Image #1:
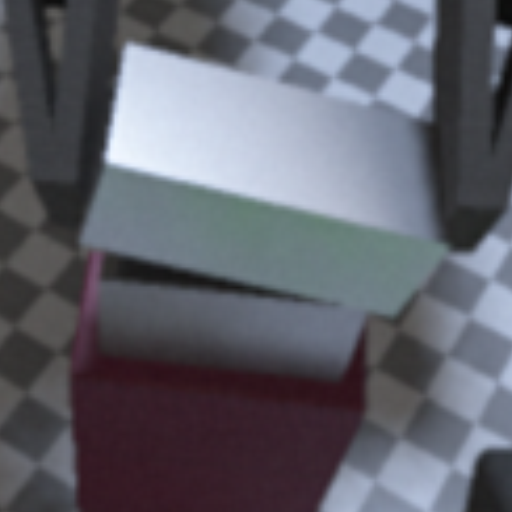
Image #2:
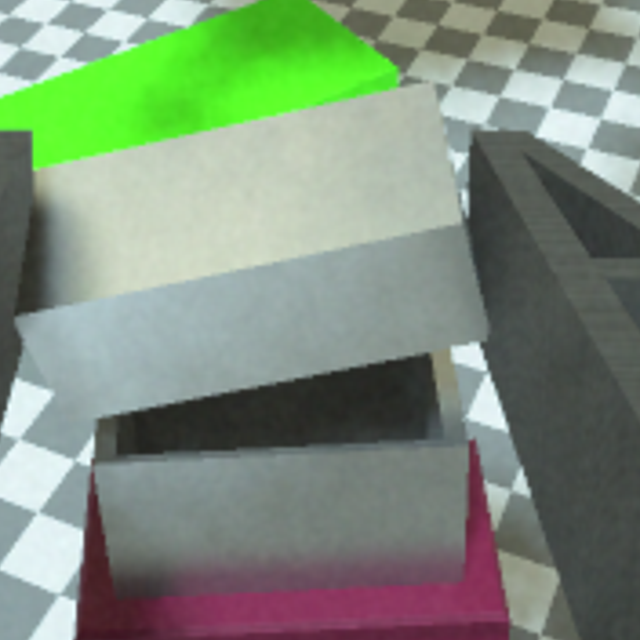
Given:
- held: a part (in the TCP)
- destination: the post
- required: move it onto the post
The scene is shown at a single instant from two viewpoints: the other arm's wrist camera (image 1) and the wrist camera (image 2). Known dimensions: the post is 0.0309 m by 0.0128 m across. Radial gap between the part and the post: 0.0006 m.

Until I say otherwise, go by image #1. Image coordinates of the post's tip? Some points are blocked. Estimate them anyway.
[236, 248]

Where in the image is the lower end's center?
[242, 222]

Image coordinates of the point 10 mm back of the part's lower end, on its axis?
[273, 163]

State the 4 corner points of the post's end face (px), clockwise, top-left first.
[112, 191], [368, 218], [369, 309], [98, 279]

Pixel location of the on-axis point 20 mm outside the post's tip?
[257, 136]

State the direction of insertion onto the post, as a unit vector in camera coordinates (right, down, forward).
[-0.01, 0.53, 0.85]

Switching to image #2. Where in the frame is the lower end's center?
[273, 306]

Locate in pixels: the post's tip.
[277, 395]

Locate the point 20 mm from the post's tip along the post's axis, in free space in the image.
[265, 216]

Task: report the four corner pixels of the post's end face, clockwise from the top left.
[103, 349], [448, 331], [469, 445], [92, 464]

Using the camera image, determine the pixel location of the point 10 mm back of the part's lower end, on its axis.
[241, 223]

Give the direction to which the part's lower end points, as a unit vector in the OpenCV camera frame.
[0.26, 0.78, 0.57]

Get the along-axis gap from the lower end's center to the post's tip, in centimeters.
0.8

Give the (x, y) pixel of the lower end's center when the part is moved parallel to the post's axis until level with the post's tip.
[278, 375]

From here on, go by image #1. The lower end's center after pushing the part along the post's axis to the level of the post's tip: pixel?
[234, 264]

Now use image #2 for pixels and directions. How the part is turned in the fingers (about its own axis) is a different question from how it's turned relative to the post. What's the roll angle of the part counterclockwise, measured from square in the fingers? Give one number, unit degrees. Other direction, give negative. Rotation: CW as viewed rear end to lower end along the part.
0.7

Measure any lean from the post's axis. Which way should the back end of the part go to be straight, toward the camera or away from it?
Away from the camera, by 3.4°.

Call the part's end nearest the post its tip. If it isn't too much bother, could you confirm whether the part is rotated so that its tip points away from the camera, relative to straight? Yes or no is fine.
Yes

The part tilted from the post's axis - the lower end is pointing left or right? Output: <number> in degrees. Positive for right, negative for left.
12.0

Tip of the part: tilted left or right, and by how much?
Right by 12.0°

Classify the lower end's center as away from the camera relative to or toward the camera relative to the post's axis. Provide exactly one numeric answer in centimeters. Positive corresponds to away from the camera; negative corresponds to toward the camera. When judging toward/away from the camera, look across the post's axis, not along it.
0.2

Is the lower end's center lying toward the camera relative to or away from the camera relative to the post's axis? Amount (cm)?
0.2 cm away

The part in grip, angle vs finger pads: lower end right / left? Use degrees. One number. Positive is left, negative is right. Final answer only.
-16.0

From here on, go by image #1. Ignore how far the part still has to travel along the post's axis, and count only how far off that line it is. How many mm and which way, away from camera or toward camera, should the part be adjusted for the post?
2 mm away from the camera.
